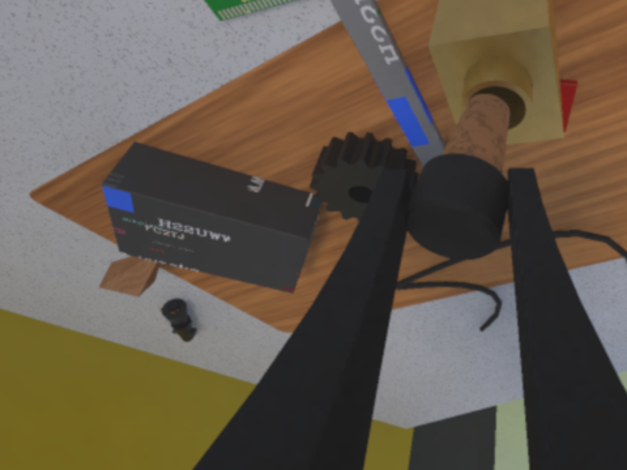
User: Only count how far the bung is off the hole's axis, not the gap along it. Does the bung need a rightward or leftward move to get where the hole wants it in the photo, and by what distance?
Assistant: Rightward, 2 mm
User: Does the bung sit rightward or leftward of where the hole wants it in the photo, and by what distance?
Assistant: Leftward, 2 mm
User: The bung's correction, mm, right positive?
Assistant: 2 mm
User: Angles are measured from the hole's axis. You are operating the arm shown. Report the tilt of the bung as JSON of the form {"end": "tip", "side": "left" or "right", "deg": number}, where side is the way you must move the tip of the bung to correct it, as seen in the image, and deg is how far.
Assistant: {"end": "tip", "side": "left", "deg": 8.5}
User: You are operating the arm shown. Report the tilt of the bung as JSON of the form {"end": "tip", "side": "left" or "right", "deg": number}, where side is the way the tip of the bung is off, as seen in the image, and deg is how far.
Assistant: {"end": "tip", "side": "right", "deg": 8.5}
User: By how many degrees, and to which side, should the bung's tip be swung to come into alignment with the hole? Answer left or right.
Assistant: 8.5 degrees, left
